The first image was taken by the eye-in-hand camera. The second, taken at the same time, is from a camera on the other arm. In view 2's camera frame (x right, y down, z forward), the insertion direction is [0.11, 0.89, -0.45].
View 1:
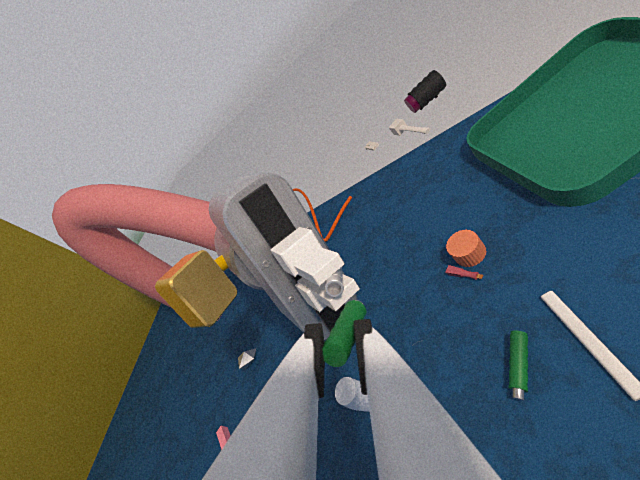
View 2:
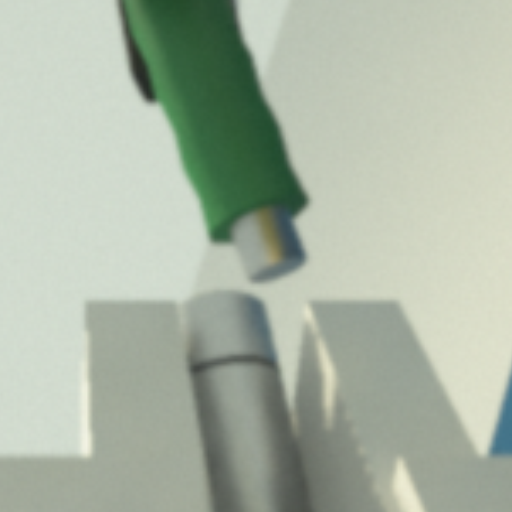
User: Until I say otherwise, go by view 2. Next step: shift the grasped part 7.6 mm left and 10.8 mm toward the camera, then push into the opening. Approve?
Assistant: No. Tilt the grasped part's back end 8 deg right and 15 deg away from the camera, pivoting on its tip. Then make that move, and push it straight in.
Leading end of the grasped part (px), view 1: (357, 305)
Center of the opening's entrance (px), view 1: (334, 288)
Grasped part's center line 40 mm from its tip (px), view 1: (337, 347)
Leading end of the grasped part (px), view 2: (278, 270)
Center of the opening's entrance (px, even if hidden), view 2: (211, 317)
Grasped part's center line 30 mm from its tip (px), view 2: (187, 32)
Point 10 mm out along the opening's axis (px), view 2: (194, 231)
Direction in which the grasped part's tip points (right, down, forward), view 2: [0.30, 0.93, -0.23]
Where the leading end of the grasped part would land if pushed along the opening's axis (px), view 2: (296, 349)
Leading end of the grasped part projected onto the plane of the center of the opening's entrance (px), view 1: (356, 296)

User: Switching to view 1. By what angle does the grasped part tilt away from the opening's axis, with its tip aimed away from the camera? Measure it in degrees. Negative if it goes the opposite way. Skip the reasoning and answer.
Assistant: 6

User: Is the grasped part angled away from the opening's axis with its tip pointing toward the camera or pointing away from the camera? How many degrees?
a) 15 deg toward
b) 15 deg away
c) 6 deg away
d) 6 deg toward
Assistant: c
